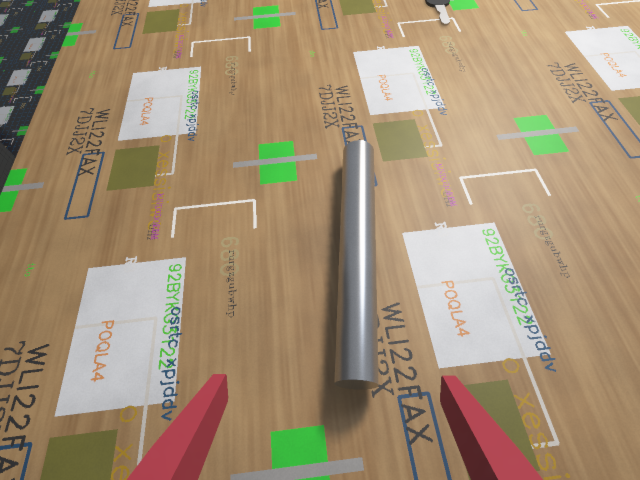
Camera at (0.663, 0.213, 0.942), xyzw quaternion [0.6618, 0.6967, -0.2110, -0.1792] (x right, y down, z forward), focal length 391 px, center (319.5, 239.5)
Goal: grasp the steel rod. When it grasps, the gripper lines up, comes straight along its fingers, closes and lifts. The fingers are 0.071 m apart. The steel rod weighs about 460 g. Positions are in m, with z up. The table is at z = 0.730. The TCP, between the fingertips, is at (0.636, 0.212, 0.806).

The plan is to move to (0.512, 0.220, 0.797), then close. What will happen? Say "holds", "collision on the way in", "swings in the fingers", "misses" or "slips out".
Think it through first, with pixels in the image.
Open fingertips: (290, 142) and (427, 140)
Their height above the table: 0.067 m
Way in: clear.
Between the pads: nothing. They close 0.059 m short of it.
Answer: misses
